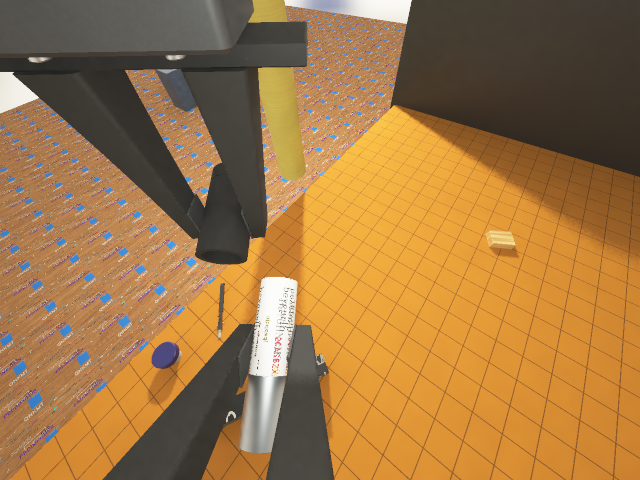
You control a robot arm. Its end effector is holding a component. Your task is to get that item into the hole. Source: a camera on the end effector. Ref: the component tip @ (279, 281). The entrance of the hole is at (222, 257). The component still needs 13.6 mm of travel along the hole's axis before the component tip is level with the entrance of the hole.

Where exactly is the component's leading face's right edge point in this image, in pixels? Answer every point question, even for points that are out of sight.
(297, 282)
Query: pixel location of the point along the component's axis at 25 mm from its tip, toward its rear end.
(273, 334)
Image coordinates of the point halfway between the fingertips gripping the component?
(275, 336)
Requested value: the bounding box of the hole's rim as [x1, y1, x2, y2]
[201, 251, 241, 263]
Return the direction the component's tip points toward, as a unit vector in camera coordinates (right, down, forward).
[0.04, -0.90, 0.42]
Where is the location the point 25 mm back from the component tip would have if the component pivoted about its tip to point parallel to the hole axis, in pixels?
(276, 334)
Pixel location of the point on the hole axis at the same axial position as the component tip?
(218, 282)
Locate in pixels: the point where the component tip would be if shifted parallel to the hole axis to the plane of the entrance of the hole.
(281, 255)
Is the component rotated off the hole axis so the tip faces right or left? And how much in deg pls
3° right
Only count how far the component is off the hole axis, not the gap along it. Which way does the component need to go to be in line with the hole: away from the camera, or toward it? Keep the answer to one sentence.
It needs to go away from the camera.
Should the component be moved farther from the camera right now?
Yes
